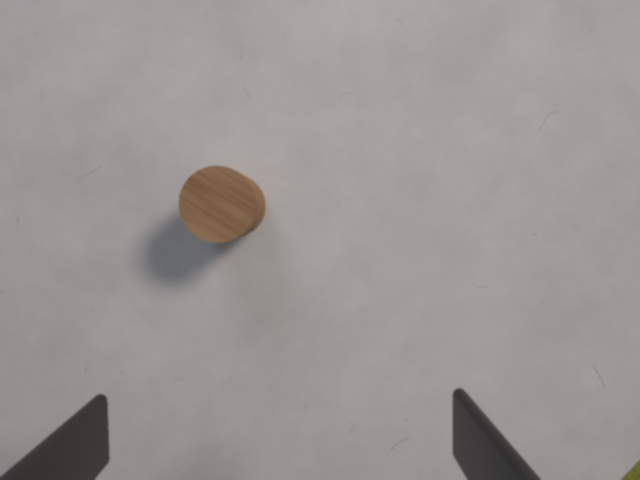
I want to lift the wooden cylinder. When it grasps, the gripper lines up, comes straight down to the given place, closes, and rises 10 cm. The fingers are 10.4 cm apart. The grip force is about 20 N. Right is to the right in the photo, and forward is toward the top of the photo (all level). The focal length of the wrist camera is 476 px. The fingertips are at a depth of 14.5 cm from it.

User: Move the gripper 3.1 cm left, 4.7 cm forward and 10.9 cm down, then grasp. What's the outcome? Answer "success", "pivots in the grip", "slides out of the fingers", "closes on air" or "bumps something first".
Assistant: slides out of the fingers
